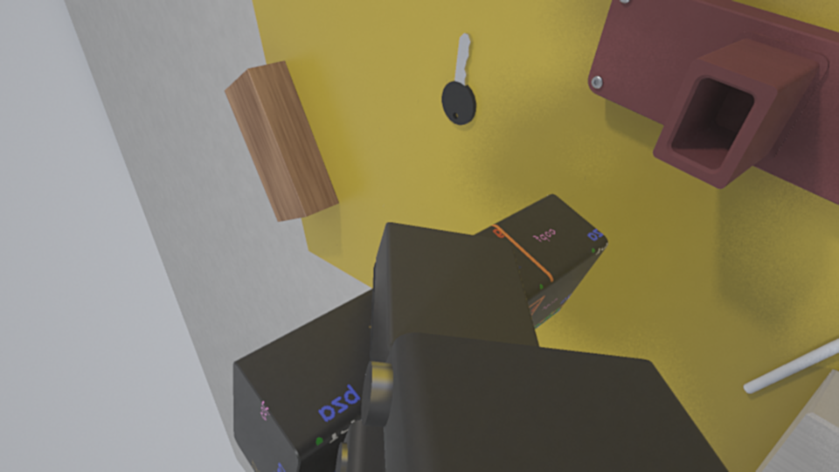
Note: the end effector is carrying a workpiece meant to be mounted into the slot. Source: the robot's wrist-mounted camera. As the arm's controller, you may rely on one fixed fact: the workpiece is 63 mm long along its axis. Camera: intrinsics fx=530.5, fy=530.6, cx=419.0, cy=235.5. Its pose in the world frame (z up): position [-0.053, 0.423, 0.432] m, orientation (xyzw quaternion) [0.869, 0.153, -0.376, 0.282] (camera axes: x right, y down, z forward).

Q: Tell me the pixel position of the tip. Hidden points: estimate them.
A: [554, 255]
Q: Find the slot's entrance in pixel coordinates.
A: [708, 125]
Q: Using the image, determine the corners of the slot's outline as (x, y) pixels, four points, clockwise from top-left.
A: [700, 75], [756, 97], [715, 173], [667, 150]
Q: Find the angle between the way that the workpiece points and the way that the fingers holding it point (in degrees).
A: 50°
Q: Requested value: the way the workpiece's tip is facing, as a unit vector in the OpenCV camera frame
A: [0.73, -0.35, 0.59]
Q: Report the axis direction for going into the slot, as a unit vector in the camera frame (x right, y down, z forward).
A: [0.74, -0.37, 0.56]
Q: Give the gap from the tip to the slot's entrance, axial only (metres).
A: 0.087 m
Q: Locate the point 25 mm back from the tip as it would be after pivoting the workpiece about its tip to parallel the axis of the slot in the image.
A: [465, 314]
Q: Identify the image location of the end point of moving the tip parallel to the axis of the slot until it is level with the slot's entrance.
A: [736, 135]
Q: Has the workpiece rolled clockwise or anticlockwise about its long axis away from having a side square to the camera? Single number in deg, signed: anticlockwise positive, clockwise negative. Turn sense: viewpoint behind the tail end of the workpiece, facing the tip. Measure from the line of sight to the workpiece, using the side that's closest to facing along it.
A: 18
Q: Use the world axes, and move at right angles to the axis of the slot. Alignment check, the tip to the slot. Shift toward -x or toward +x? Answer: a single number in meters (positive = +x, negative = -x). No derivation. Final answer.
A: -0.008
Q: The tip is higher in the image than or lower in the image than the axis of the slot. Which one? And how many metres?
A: 0.000 m
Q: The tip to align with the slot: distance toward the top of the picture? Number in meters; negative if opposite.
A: 0.000
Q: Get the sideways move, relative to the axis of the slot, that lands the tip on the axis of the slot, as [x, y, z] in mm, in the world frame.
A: [-8.1, -0.3, 0.0]
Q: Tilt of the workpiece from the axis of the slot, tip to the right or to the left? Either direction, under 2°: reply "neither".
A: neither
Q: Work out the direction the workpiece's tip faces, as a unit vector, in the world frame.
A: [-0.02, -0.04, -1.00]
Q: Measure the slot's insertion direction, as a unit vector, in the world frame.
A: [0.00, 0.00, -1.00]
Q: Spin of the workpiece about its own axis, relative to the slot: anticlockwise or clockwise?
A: Clockwise
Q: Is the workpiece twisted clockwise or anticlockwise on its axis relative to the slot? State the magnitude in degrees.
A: Clockwise, 10°
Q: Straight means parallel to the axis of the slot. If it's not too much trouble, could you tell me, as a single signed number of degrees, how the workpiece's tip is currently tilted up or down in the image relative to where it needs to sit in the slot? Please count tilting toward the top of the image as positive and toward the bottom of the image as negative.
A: -2°
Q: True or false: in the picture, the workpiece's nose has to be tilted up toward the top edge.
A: True
